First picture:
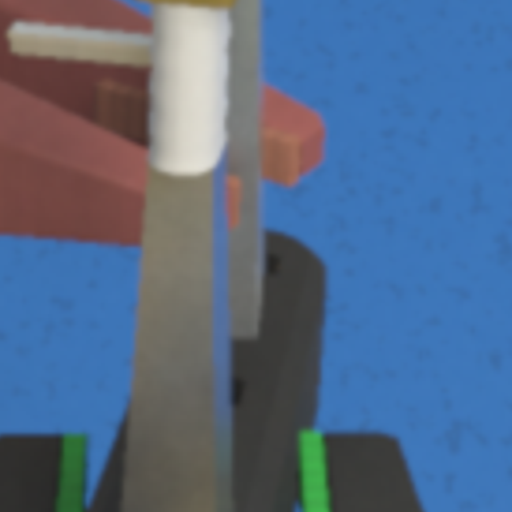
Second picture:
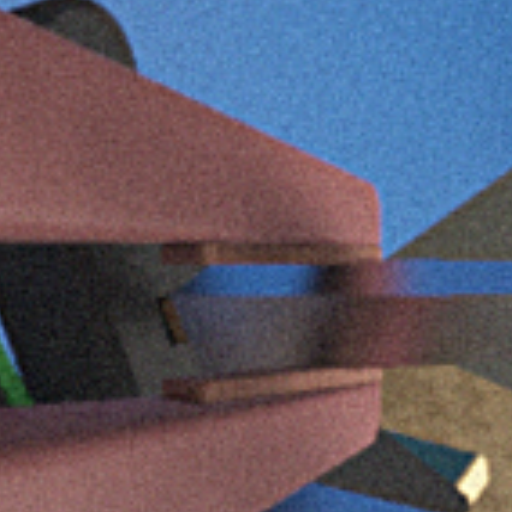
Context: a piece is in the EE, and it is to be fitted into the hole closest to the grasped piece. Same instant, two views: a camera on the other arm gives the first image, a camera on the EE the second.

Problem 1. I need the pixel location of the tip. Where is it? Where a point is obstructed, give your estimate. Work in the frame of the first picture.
(213, 364)
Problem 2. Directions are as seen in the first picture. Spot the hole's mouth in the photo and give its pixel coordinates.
(225, 390)
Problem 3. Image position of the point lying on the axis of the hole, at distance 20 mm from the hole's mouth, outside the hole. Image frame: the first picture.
(234, 173)
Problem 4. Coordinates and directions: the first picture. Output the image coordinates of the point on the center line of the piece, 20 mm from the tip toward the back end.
(224, 142)
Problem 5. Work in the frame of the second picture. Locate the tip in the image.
(177, 316)
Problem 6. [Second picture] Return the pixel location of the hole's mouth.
(174, 317)
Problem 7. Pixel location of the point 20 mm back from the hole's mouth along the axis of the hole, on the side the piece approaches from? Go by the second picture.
(348, 325)
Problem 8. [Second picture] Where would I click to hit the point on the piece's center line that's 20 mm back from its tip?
(353, 314)
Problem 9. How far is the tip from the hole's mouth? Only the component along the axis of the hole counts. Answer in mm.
1.8 mm
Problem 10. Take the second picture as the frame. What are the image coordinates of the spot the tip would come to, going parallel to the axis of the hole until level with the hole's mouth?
(163, 315)
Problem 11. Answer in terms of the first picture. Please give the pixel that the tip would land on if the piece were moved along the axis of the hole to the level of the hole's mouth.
(213, 383)
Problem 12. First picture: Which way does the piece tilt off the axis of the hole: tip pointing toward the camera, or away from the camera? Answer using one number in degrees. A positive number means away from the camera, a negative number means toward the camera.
-2
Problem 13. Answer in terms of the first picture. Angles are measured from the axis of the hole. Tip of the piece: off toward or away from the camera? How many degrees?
Toward, 2°
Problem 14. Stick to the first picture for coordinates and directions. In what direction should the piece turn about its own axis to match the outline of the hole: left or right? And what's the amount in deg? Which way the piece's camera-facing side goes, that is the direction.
left, 5°
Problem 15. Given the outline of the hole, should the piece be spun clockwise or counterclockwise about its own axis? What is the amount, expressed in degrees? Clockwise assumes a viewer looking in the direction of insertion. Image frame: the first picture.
clockwise, 5°
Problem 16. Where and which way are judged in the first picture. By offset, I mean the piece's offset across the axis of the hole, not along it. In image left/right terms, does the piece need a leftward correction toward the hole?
No
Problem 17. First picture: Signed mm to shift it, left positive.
-1.1 mm
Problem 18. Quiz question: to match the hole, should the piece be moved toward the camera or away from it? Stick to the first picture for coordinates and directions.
Toward it
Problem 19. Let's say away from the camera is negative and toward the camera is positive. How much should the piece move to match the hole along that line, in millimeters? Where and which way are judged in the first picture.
+0.9 mm
